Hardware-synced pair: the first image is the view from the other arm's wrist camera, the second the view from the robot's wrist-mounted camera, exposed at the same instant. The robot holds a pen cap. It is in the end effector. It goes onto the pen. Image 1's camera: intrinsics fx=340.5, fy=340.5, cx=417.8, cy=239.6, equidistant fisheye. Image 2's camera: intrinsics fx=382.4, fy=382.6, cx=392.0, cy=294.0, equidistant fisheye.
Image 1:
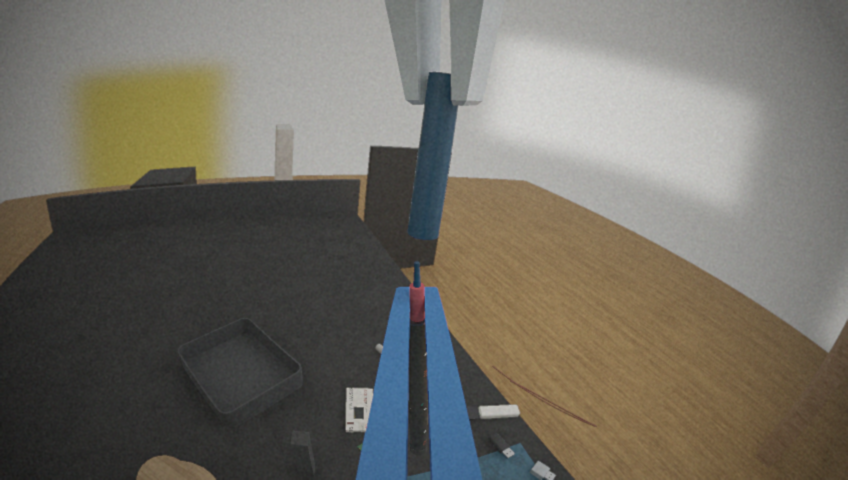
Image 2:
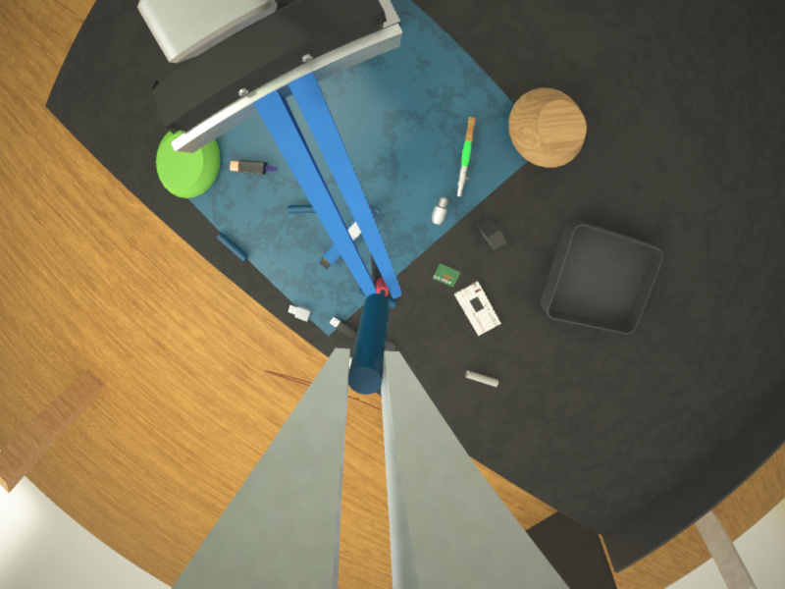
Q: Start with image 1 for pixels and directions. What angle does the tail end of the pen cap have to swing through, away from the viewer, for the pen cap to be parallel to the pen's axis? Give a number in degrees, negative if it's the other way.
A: -4

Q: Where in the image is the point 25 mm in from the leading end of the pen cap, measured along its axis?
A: (433, 164)

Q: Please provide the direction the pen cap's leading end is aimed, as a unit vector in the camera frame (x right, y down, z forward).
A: [-0.13, 0.93, 0.34]

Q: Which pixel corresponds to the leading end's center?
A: (422, 234)

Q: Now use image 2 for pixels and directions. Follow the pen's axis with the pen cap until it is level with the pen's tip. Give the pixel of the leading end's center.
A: (376, 295)

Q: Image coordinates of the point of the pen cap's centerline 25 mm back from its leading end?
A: (372, 333)

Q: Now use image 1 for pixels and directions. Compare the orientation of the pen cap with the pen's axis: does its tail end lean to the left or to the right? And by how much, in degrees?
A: 8° right

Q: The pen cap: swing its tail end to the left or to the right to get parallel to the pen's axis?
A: Left

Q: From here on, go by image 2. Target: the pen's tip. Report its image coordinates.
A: (383, 298)

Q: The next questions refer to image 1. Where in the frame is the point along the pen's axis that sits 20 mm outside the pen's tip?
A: (416, 212)

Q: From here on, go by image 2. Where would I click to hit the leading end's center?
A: (376, 304)

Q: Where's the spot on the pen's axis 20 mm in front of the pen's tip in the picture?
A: (385, 314)

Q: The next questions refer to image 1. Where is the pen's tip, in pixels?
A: (416, 262)

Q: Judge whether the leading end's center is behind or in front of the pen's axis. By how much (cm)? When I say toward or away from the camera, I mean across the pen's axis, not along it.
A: 0.31 cm in front

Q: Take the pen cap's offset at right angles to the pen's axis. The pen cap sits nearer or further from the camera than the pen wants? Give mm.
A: Nearer, 3.1 mm.

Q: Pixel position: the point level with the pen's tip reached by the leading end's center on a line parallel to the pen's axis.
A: (422, 266)
